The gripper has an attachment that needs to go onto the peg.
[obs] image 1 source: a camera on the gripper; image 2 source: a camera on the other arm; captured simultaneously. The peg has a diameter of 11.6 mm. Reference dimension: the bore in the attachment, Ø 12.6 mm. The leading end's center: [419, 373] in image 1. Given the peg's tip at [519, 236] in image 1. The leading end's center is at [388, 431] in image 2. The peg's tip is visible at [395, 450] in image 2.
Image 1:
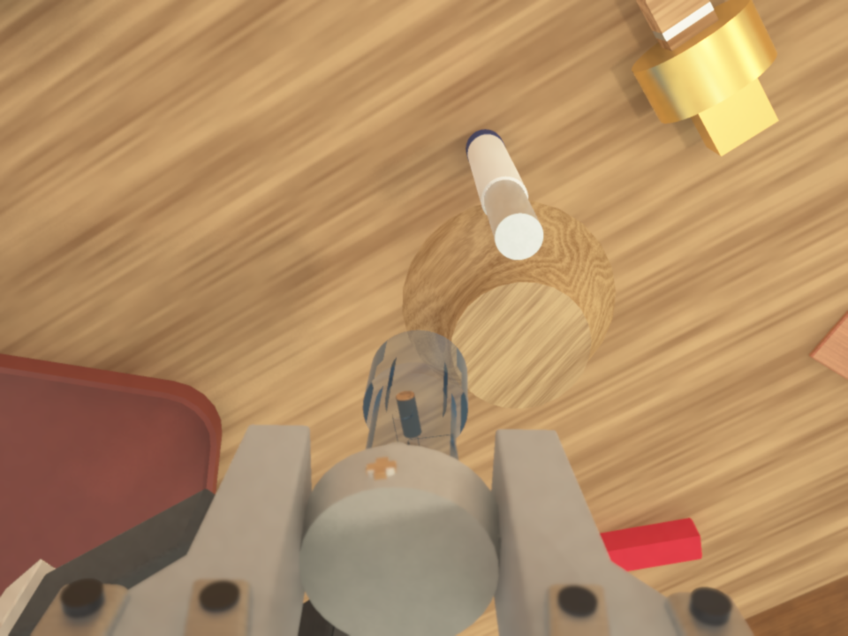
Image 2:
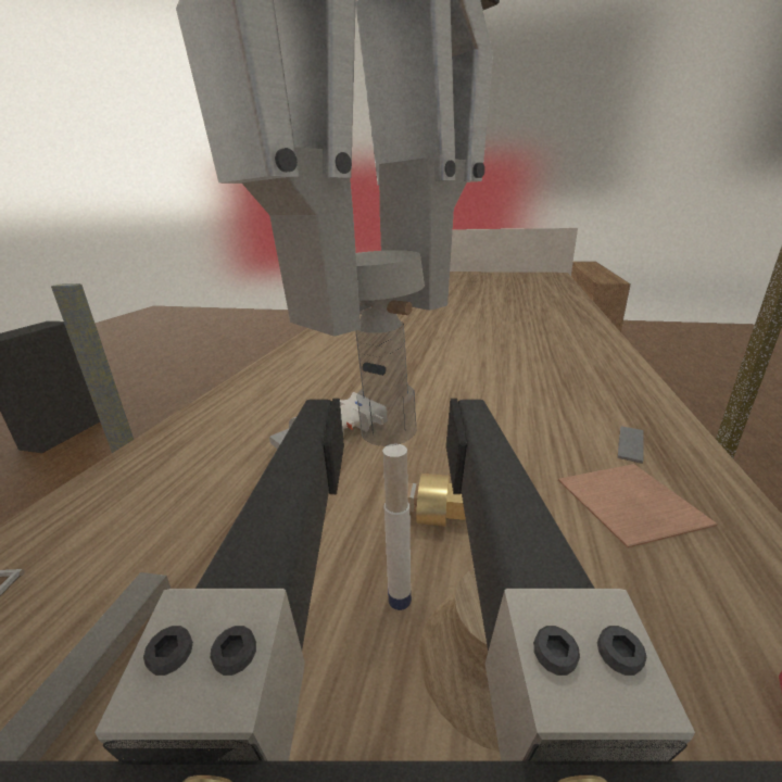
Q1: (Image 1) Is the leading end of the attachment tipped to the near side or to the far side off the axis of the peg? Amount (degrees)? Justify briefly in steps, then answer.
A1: If it were straight, the attachment would be seen about 27° from end-on
It's seen about 27° from end-on
Its tail end leans 27 - 27 = 0°
Final answer: 0°
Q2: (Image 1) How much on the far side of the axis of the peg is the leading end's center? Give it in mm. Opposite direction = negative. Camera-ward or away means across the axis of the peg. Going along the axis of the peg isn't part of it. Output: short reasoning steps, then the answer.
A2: Image 1: leading end at [419, 373], peg at [519, 236]
Image 2: leading end at [388, 431], peg at [395, 450]
Let g be the gap along the axis, d the offset away from image 1's camera, and s the offset to the right in image 1
s ≈ -27.8 mm
In image 1 it looks 19.6 mm out along the axis: 0.33 g + 0.92 d + 0.2 s = 19.6
In image 2 it looks 7.3 mm out along the axis: 0.84 g - 0.31 d + 0.44 s = 7.3
Solving: g = 29.4 mm, d = 16.8 mm
Final answer: 16.8
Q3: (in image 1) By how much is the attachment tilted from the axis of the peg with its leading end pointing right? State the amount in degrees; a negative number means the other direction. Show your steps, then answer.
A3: Leading end at [419, 373]
50 mm back along its center line: [404, 514]
If it were straight, that would be at [421, 516]
The difference has a component of 16.1 px left
At about 6.18 px/mm, that's 16.1 / 6.18 = 2.6 mm
Its tail end leans asin(2.6 / 50) = 3° that way, so its leading end points right
Final answer: 3
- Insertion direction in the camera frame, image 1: [-0.01, -0.40, 0.92]
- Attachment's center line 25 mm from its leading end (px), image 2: [383, 370]
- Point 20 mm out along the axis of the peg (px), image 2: [393, 413]
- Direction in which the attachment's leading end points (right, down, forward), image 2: [0.07, 0.89, 0.44]
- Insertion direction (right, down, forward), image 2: [0.03, 0.91, 0.41]
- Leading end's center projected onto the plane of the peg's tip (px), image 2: [391, 493]
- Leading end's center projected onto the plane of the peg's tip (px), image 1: [418, 320]
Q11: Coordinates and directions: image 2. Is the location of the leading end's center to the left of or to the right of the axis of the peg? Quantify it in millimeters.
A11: 2.3 mm left
